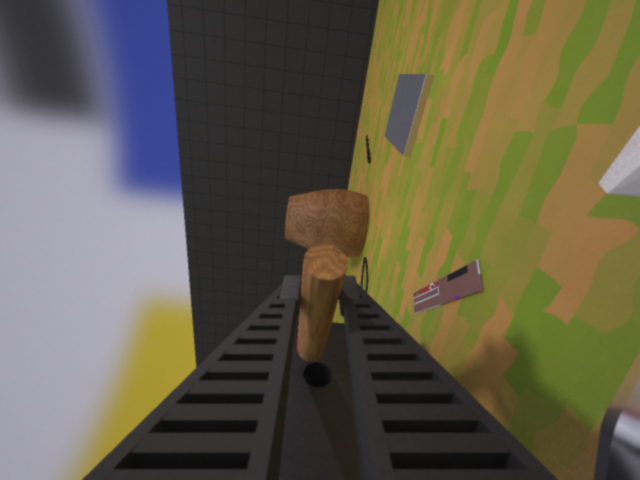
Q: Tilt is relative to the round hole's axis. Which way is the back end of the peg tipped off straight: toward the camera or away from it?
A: The back end is tipped toward the camera.
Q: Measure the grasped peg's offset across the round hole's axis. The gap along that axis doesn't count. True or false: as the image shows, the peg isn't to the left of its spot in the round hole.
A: False
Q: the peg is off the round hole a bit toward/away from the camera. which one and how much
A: away, 7 mm
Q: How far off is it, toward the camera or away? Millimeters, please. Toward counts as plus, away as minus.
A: -7 mm
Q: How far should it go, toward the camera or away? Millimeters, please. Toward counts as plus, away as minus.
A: +7 mm
